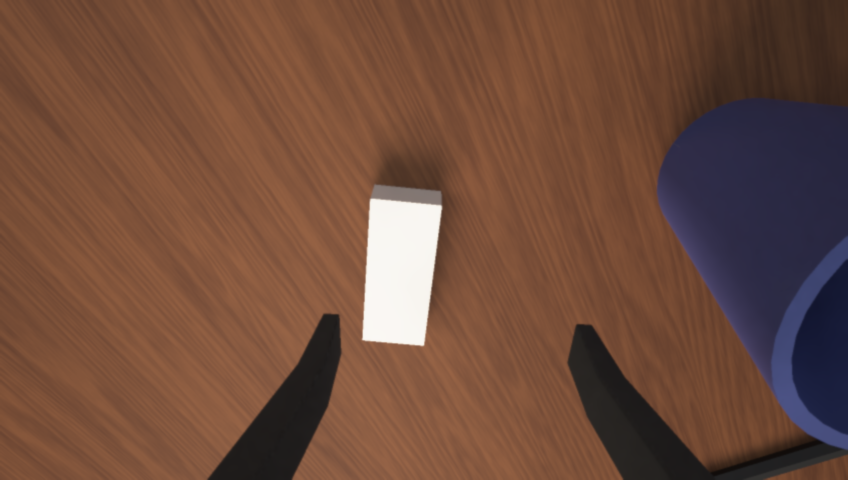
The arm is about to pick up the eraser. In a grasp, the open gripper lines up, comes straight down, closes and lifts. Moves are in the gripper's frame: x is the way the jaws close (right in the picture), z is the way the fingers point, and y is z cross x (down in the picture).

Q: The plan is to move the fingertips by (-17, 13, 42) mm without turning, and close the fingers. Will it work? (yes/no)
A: yes
